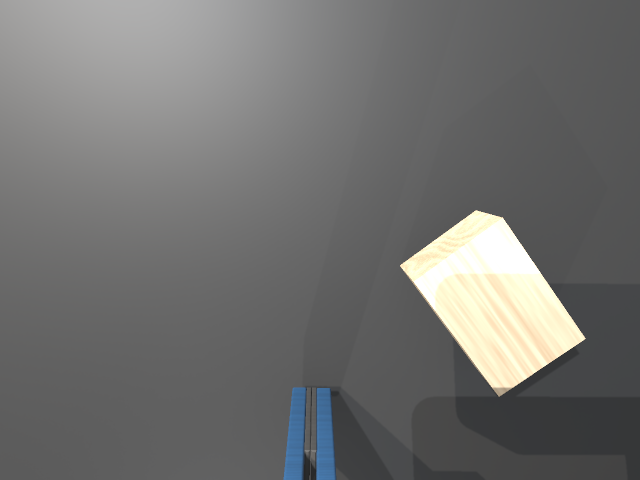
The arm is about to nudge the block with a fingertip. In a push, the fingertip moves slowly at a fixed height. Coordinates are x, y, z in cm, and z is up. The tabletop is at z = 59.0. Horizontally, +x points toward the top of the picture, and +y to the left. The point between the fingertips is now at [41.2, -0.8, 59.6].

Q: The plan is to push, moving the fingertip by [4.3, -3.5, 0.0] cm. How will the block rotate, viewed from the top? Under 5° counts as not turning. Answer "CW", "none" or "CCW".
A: CW
